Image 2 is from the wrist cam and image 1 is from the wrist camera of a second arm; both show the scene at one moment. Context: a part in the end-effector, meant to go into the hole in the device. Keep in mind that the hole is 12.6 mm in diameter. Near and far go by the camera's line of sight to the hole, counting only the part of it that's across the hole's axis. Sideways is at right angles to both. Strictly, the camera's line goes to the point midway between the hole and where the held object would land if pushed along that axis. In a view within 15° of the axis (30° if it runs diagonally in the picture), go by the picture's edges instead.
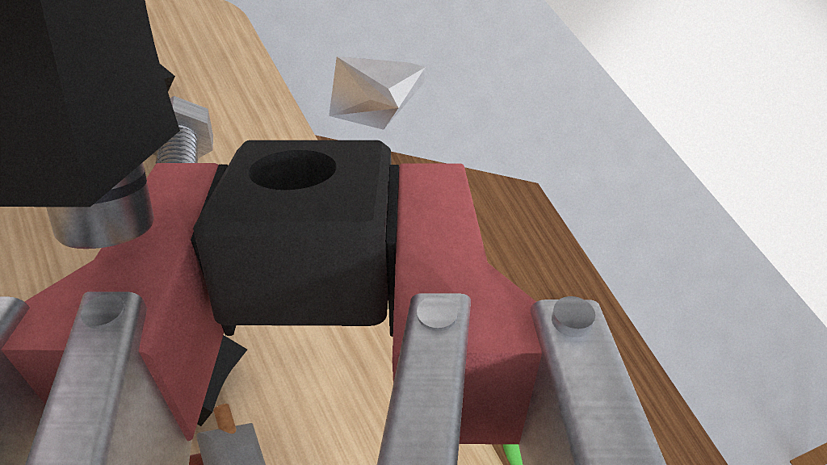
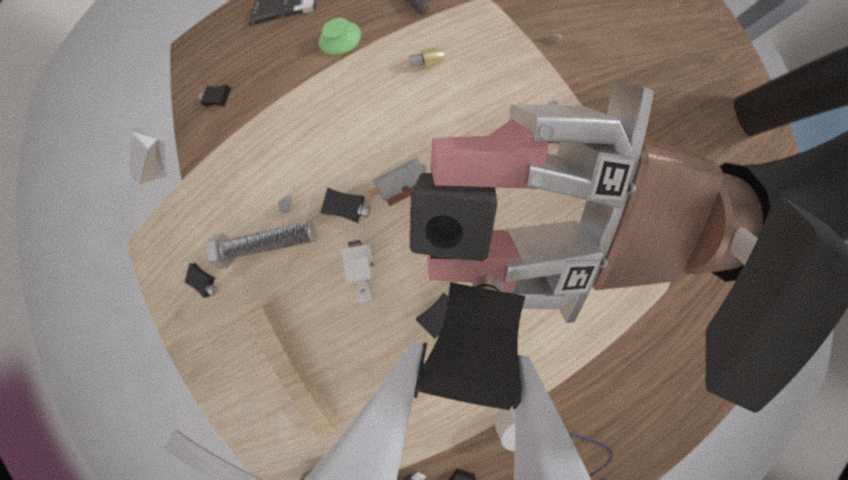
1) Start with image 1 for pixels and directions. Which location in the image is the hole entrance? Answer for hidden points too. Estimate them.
[292, 168]
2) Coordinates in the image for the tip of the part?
[106, 228]
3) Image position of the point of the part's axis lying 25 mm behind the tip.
[53, 9]
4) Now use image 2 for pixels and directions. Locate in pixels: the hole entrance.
[443, 232]
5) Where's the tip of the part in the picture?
[487, 286]
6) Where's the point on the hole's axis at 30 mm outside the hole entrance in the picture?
[431, 297]
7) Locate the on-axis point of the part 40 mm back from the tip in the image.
[469, 382]
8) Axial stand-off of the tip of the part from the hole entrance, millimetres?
1 mm
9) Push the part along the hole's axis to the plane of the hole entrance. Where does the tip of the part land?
[487, 284]
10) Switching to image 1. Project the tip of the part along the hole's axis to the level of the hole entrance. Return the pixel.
[108, 234]
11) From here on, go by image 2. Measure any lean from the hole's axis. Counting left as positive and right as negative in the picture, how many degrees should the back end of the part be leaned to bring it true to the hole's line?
-7°
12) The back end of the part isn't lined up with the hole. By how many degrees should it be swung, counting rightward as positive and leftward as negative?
+7°
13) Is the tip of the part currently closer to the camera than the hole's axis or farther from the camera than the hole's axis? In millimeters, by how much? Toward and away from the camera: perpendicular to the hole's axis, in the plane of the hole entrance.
Farther, 21 mm
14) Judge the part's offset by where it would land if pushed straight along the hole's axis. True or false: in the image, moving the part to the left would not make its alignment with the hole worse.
True
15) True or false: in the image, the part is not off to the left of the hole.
True
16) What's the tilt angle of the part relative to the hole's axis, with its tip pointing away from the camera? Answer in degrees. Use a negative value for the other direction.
+1
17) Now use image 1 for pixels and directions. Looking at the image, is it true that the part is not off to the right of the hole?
Yes
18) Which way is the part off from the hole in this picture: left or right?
left
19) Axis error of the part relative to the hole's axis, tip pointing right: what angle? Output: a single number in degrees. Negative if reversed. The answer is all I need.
-3
